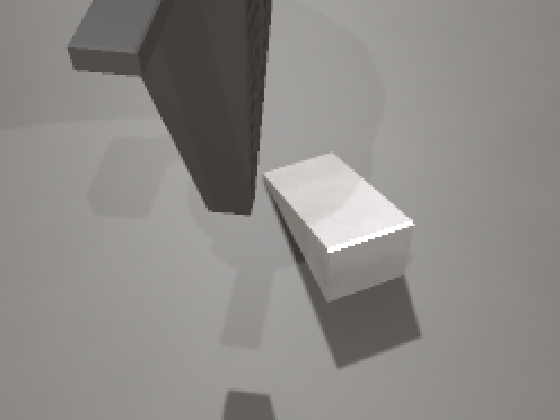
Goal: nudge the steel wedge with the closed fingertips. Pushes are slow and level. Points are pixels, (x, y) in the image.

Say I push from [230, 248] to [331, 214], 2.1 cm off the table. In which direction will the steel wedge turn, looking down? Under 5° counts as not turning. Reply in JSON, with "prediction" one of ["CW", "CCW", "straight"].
{"prediction": "straight"}
